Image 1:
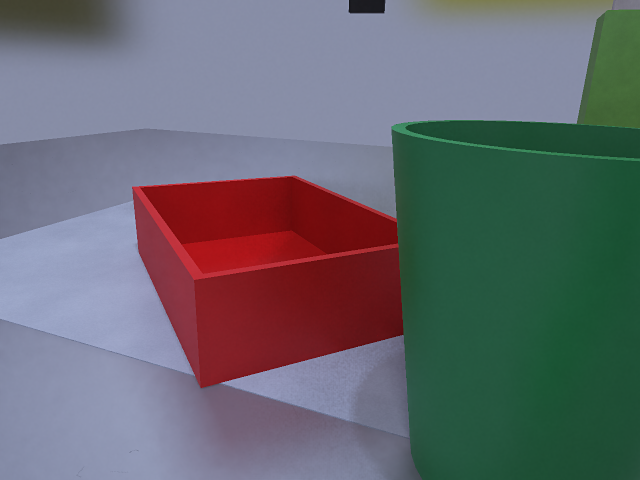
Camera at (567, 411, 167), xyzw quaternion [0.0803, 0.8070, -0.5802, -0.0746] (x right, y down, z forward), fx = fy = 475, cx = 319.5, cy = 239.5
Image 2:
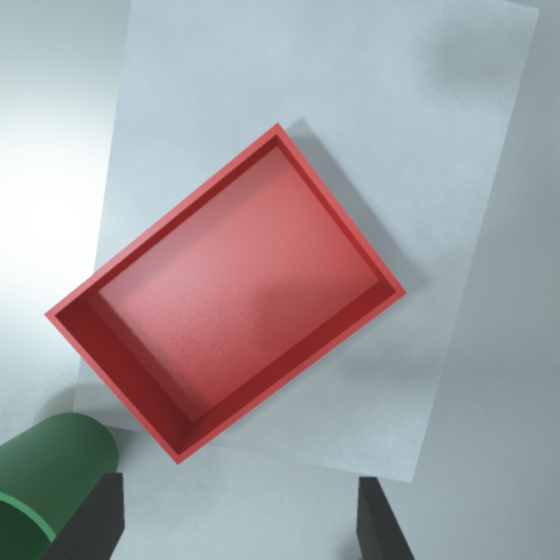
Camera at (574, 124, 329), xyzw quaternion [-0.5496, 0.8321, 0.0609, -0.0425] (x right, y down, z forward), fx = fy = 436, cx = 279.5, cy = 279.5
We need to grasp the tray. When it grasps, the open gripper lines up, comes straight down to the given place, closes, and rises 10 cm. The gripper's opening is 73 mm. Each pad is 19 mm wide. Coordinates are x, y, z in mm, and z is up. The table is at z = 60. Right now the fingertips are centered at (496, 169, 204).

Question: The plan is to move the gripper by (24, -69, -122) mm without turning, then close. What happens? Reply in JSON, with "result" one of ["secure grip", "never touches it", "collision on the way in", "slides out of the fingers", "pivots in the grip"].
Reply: {"result": "secure grip"}

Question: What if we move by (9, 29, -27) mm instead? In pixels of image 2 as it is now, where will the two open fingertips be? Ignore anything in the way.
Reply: (68, 462) and (262, 465)

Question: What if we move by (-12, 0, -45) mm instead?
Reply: (174, 454) and (348, 457)
